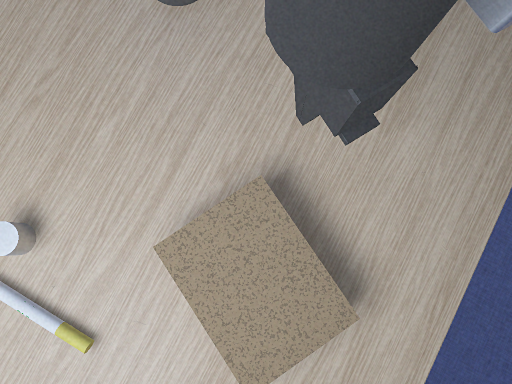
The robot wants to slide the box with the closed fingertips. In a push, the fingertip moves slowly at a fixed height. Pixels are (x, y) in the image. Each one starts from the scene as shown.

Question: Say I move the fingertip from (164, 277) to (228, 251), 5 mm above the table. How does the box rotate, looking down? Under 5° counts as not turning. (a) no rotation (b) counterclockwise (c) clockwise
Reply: c

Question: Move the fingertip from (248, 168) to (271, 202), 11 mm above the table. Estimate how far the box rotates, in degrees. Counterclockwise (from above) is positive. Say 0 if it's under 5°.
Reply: -12

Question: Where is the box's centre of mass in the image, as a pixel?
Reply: (255, 280)

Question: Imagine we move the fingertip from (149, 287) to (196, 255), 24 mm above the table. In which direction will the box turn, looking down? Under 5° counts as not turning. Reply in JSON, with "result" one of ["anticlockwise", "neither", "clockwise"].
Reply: {"result": "clockwise"}
